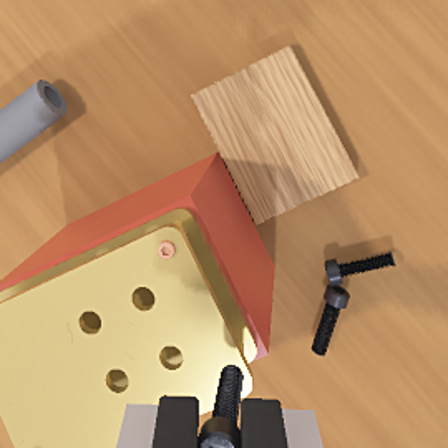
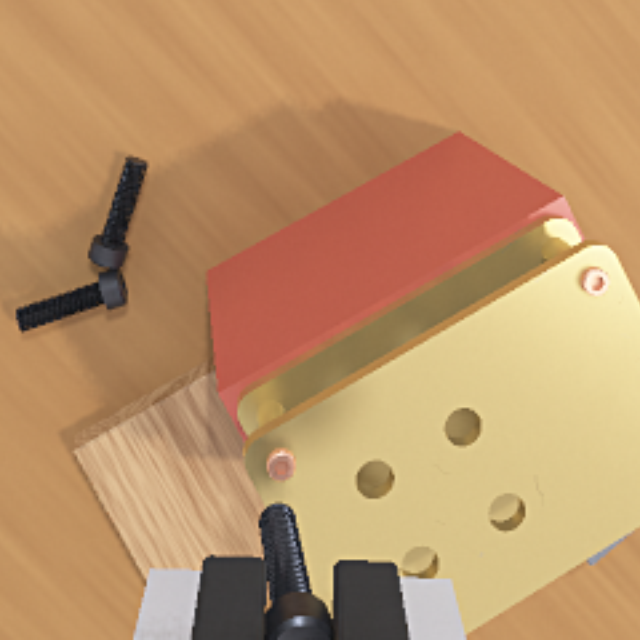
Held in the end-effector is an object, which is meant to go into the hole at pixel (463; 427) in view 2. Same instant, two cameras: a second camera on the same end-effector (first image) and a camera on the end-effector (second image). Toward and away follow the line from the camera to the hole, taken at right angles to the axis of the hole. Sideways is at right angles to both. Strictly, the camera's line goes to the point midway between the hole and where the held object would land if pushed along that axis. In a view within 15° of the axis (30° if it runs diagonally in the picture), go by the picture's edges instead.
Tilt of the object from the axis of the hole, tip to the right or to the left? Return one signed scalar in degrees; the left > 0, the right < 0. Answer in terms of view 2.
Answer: 0

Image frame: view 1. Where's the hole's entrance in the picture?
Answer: (117, 380)

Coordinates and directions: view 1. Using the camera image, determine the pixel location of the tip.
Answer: (232, 375)

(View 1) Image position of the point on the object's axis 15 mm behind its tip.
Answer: (224, 418)

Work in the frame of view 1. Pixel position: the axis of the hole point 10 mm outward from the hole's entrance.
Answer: (104, 406)

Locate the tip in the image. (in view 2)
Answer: (277, 520)

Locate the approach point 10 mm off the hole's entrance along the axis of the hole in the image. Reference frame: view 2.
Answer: (484, 462)

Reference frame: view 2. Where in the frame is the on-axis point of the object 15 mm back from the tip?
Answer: (290, 592)

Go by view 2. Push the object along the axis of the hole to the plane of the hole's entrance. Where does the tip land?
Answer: (272, 494)

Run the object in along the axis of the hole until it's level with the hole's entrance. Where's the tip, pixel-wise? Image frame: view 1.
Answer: (234, 360)

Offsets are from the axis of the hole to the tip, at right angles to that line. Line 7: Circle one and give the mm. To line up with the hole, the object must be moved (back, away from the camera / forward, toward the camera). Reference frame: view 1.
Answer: Back, away from the camera, 19 mm
